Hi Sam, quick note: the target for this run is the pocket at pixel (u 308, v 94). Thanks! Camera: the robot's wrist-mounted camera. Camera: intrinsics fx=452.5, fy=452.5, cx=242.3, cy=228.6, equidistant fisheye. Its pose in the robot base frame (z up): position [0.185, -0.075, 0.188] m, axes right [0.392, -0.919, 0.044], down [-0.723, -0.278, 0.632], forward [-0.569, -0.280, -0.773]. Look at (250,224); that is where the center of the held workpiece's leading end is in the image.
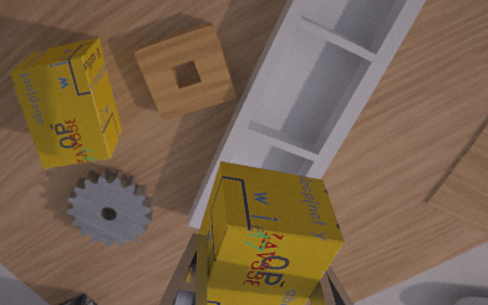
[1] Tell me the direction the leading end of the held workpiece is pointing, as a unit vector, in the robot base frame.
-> [0.07, 0.08, -0.99]
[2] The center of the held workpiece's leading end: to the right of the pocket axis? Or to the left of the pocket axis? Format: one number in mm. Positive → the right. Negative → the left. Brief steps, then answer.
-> Leading end at (250,224), pocket at (308,94)
Gap along the axis ≈ 63.0 mm
Pushed straight in, it lands at (242,134)
Its miss has a component of 74.1 px to the left
Scale that way ≈ 2.33 px/mm
Offset = 74.1 / 2.33 = 31.8 mm
Answer: -31.8
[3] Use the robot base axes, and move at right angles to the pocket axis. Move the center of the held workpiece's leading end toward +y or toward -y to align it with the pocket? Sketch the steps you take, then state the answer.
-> Move to the right ≈ 31.9 mm, along [0.61, -0.79, 0.00]
Move further from the camera ≈ -11.1 mm, along [-0.79, -0.61, 0.00]
y: 31.9 × -0.79 + -11.1 × -0.61 = -18.4 mm
Answer: -y
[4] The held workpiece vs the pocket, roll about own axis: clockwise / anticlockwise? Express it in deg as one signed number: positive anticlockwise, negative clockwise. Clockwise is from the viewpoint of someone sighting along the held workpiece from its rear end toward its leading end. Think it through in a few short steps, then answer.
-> Across its leading end, its midline runs from (204,217) to (295,231)
Matched to the pocket, that would run from (205,213) to (292,235)
So it's rolled about 7° anticlockwise
Answer: 7
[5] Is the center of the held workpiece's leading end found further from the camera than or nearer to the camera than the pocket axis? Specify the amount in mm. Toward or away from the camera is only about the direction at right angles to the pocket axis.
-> Further, 11.1 mm
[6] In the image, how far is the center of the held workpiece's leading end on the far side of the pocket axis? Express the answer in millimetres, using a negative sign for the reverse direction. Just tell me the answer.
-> 11.1
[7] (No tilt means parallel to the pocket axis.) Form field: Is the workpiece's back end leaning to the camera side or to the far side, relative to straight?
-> The back end leans 6° to the far side.
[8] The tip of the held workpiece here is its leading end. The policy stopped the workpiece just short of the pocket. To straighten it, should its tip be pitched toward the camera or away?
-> Its tip should be pitched away from the camera.
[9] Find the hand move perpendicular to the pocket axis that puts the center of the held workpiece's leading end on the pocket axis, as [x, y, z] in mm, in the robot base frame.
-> [28.4, -18.3, 0.0]
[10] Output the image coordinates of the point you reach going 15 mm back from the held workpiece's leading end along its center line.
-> (256,259)
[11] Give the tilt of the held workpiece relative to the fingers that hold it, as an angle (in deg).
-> 6 degrees
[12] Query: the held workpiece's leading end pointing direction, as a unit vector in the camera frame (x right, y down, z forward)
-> [-0.09, -0.70, 0.70]
